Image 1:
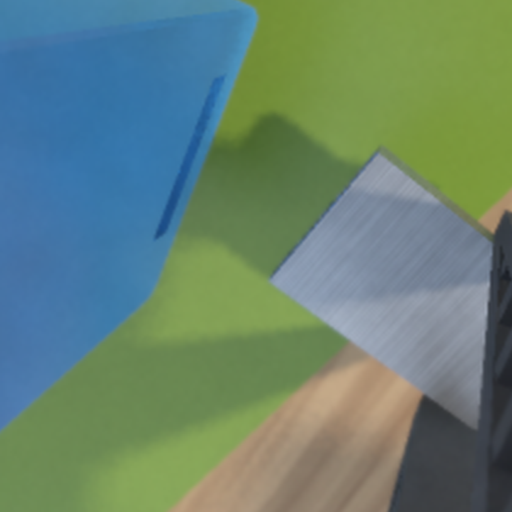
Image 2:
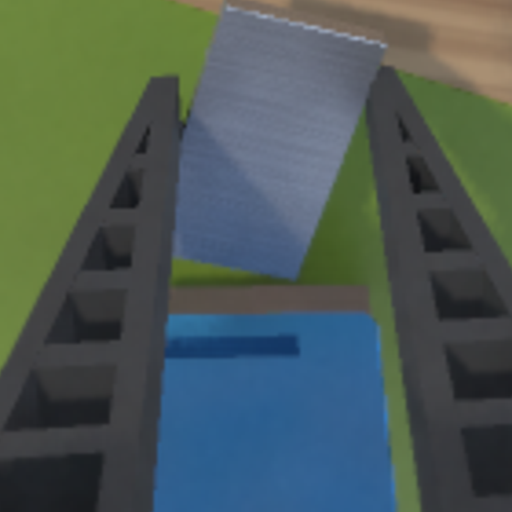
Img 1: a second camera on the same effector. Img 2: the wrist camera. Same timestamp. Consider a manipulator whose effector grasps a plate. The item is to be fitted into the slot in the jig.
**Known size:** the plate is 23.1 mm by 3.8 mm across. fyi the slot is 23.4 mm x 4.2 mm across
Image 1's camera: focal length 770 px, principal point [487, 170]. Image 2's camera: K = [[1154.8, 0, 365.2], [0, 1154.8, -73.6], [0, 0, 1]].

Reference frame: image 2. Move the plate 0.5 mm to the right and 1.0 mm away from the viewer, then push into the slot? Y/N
No. That move goes the wrong way. Swing the plate's rear end 16 degrees to the left and 4 degrees toward the viewer, pivoting on its tip. Move the plate 0.5 mm to the right and 1.0 mm toward the viewer. Then slide it straight in.
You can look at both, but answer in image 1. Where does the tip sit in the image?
[324, 212]
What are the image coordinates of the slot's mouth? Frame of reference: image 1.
[188, 159]
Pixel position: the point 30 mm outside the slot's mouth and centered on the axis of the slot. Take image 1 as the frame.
[403, 256]
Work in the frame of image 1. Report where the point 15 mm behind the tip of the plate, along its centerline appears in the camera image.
[413, 280]
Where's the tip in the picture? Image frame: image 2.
[221, 258]
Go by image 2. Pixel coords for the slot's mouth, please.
[224, 346]
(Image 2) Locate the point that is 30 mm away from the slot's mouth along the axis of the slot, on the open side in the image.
[224, 204]
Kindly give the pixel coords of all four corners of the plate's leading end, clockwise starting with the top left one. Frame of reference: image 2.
[147, 235], [293, 263], [294, 280], [145, 252]
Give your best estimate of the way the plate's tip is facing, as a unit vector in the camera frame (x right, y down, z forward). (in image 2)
[-0.32, 0.87, 0.38]
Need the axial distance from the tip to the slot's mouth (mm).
18.2
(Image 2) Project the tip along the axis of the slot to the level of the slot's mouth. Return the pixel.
[221, 341]
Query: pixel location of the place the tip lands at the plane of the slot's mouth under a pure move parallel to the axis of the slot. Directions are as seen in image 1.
[193, 153]
